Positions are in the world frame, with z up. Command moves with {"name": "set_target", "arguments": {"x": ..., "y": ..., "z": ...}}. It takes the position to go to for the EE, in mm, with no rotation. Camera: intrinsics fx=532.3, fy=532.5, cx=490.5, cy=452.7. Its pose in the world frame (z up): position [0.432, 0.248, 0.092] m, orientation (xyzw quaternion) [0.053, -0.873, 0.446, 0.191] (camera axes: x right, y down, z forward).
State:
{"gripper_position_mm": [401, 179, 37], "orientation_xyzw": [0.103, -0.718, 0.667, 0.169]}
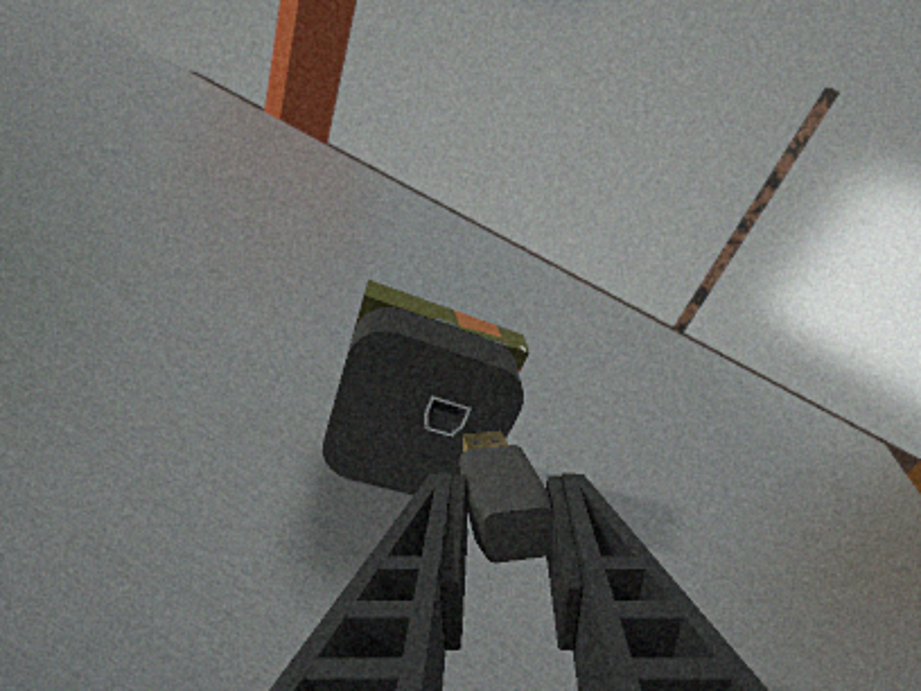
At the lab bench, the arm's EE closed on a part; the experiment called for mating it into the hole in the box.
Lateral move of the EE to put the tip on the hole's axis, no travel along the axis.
{"name": "set_target", "arguments": {"x": 407, "y": 179, "z": 31}}
